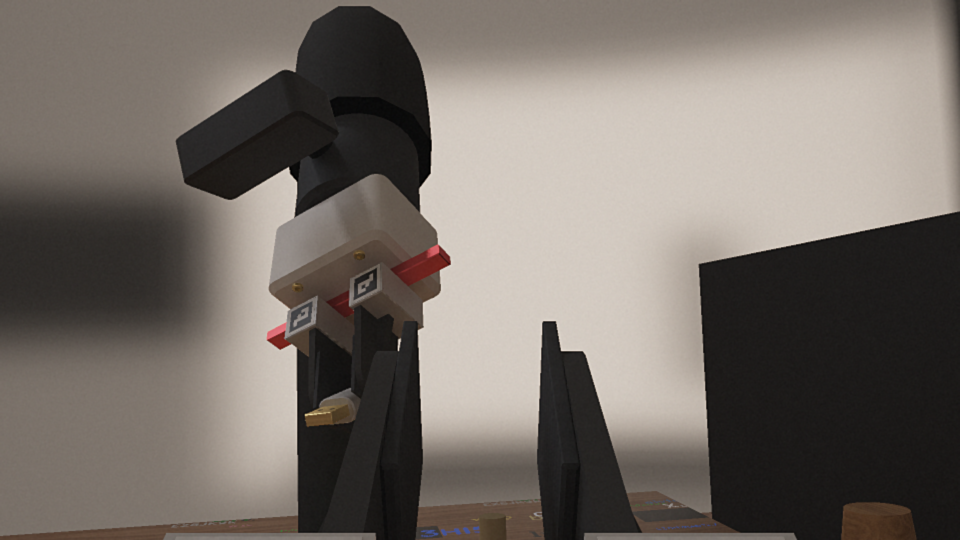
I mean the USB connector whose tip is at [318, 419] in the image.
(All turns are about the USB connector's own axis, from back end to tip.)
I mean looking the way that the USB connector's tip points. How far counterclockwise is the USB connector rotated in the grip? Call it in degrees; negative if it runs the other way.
14.9

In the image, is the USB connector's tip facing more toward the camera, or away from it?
toward

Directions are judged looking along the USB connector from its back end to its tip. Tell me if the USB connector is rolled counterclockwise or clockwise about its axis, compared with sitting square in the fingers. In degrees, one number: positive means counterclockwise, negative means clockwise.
14.9
